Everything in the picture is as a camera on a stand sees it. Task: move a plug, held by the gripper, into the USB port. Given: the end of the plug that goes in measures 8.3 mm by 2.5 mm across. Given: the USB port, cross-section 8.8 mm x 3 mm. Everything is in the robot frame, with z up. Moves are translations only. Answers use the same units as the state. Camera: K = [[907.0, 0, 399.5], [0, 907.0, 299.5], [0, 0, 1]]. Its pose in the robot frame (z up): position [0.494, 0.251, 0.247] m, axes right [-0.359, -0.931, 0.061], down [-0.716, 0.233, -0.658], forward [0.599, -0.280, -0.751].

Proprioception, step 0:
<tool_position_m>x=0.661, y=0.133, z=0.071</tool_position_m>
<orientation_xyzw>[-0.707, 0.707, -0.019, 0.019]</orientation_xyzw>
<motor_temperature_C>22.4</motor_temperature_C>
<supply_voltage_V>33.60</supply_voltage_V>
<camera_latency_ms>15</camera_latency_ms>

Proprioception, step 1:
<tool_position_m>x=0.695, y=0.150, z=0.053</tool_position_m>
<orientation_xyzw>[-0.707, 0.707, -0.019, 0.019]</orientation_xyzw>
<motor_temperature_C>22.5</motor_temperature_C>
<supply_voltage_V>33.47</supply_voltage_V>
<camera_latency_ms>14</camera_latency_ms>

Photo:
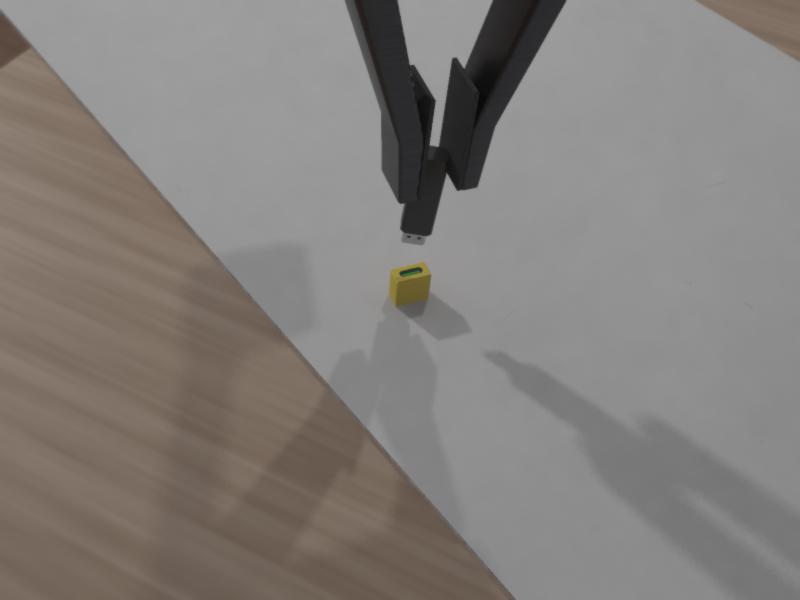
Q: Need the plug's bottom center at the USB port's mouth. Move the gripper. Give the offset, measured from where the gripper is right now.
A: x=-0.003, y=0.001, z=-0.011
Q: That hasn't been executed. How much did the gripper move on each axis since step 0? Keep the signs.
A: x=0.034, y=0.017, z=-0.018
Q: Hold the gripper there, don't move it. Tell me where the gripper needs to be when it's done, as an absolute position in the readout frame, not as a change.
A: x=0.695, y=0.150, z=0.053
